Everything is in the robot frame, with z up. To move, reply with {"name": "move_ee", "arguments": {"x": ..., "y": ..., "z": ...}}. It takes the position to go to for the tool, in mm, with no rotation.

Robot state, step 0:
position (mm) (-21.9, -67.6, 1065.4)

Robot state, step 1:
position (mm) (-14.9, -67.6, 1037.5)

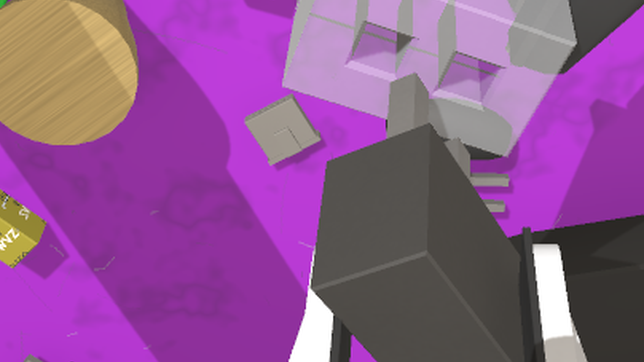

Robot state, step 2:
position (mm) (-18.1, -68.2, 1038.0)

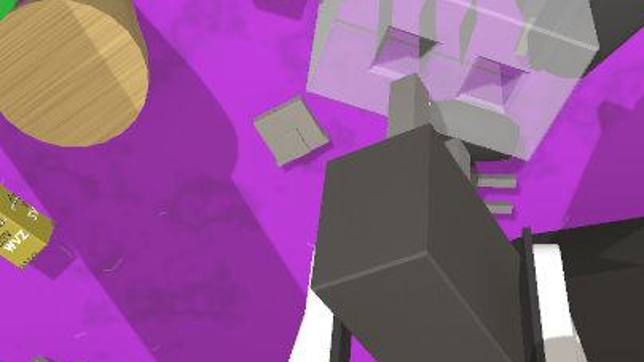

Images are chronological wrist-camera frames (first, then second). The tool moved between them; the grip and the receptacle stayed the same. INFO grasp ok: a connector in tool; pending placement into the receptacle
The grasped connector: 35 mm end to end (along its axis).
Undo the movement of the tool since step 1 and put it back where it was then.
{"name": "move_ee", "arguments": {"x": -14.9, "y": -67.6, "z": 1037.5}}
